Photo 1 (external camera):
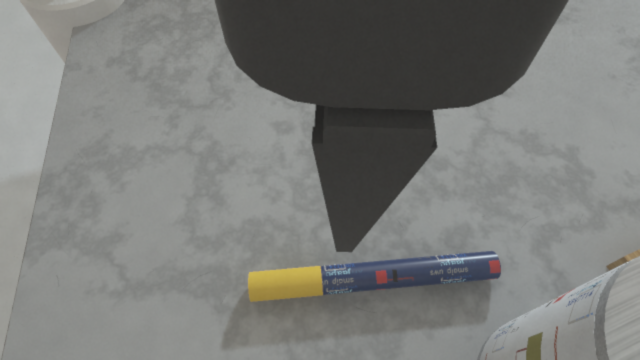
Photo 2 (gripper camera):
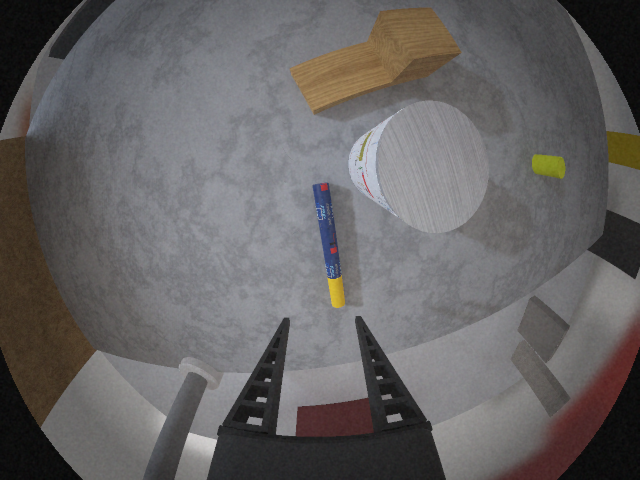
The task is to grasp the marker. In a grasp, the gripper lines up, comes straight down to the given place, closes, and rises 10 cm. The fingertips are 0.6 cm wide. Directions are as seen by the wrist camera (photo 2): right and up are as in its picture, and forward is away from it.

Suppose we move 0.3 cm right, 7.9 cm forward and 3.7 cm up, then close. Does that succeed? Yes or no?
Yes

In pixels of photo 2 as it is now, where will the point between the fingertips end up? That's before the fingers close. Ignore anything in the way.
(324, 260)

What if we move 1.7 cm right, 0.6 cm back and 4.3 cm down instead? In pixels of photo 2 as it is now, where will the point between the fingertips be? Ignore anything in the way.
(344, 370)

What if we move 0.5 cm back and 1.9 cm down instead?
(322, 345)

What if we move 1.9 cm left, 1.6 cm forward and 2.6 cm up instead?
(298, 282)

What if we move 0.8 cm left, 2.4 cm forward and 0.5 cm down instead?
(312, 315)
